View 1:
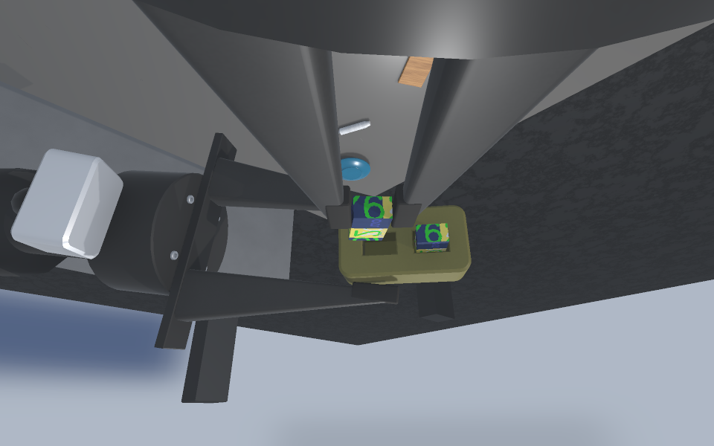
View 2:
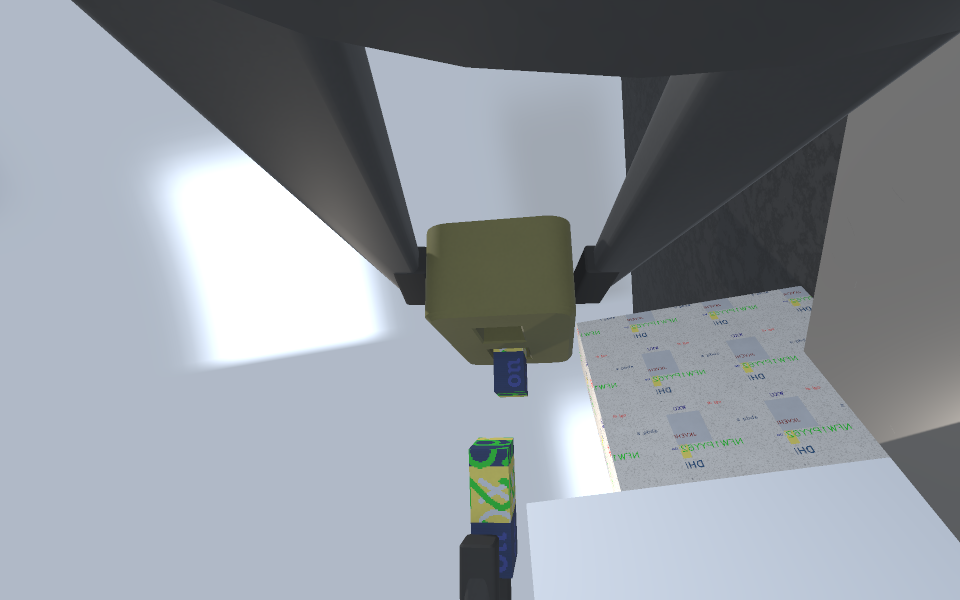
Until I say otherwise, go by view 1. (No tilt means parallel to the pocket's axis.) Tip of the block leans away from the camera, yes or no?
Yes
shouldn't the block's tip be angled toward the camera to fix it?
yes
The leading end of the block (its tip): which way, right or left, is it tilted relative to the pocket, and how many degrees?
Left, 11°
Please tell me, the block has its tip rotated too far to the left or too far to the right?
Too far to the left.
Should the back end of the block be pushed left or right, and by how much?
Left, 11°
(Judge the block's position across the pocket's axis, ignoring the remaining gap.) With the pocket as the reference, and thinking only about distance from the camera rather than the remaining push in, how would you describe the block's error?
Closer to the camera than the target
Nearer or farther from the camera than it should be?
nearer
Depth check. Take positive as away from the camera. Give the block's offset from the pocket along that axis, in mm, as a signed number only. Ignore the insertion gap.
-1.2
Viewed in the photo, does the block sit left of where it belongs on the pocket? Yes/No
Yes
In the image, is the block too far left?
Yes
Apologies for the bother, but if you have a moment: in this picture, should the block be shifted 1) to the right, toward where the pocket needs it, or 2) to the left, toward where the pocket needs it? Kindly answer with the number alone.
1
